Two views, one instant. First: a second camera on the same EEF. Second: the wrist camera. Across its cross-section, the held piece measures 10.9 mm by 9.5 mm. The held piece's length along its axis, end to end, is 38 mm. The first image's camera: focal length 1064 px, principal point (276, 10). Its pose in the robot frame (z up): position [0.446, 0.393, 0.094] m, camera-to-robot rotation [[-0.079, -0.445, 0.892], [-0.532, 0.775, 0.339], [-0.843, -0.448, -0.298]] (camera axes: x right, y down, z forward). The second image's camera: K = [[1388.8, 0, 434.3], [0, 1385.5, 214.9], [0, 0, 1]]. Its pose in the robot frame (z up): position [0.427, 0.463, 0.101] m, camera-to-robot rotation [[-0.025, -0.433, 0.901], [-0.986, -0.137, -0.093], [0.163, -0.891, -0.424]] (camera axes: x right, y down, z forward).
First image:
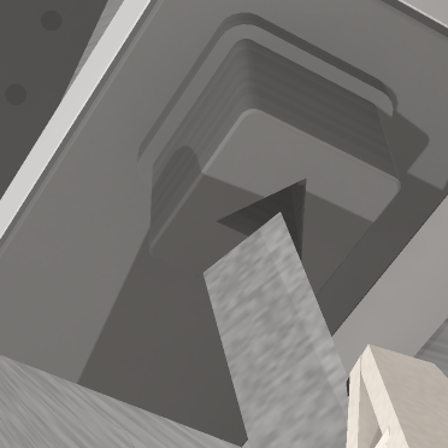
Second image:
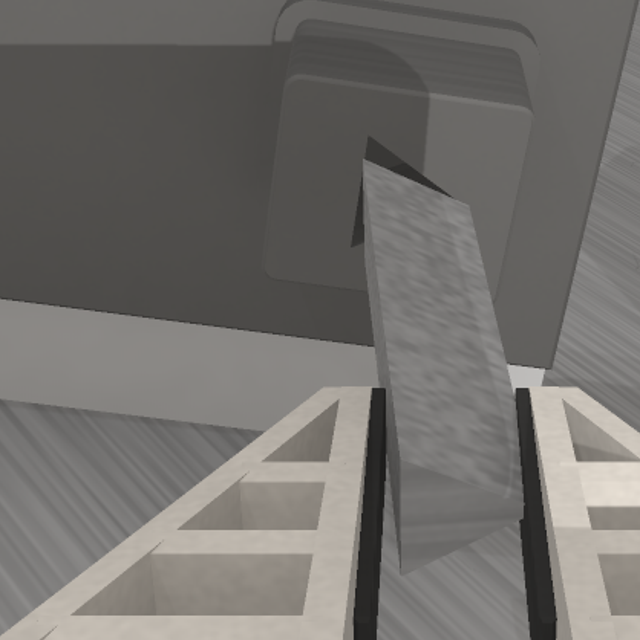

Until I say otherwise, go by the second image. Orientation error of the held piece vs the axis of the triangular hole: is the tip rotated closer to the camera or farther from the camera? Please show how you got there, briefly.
Tip at (399, 209)
30 mm back along its center line: (435, 436)
If it were straight, that would be at (399, 393)
The difference has a component of 46.8 px farther from the camera
At about 11.86 px/mm, that's 46.8 / 11.86 = 3.9 mm
Its tail end leans asin(3.9 / 30) = 7° that way, so its tip points closer to the camera
Final answer: Closer
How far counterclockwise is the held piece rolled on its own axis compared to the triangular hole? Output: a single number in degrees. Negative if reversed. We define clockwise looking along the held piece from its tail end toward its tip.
9
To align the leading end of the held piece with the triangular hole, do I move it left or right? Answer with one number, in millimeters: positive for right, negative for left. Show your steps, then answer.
Tip at (399, 209), triangular hole at (395, 197)
Gap along the axis ≈ 8.4 mm
Pushed straight in, it lands at (398, 171)
Its miss has a component of 3.7 px right
Scale that way ≈ 10.52 px/mm
Offset = 3.7 / 10.52 = 0.4 mm
Final answer: -0.4
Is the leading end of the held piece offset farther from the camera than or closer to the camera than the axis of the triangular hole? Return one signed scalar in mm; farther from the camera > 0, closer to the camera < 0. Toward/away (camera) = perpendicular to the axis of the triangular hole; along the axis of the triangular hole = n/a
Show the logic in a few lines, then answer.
The second image: tip at (399, 209), triangular hole at (395, 197)
The first image: tip at (258, 258), triangular hole at (274, 220)
Let g be the gap along the axis, d the offset away from the second image's camera, and s the offset to the right in the second image
s ≈ 0.3 mm
In the second image it looks 1.0 mm out along the axis: 0.42 g + 0.91 d = 1.0
In the first image it looks 3.8 mm out along the axis: 0.61 g + 0.39 d - 0.69 s = 3.8
Solving: g = 8.3 mm, d = -2.7 mm
Final answer: -2.7
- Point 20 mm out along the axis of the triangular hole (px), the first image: (290, 343)
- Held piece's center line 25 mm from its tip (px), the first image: (319, 431)
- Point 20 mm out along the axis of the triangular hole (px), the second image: (394, 299)
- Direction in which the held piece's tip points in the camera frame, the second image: [-0.11, -0.55, 0.83]
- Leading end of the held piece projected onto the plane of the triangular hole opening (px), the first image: (254, 211)
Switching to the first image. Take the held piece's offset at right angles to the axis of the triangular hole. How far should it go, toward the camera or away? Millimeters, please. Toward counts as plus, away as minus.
-1.6 mm
